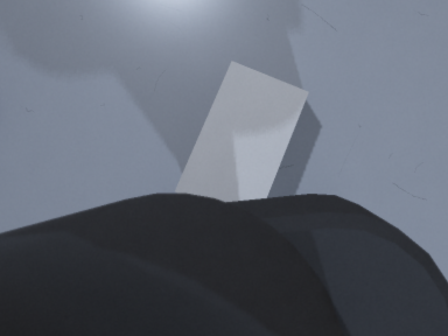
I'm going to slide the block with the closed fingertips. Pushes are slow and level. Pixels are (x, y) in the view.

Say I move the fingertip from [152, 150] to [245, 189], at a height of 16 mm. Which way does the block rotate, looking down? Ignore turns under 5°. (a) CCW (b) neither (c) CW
a
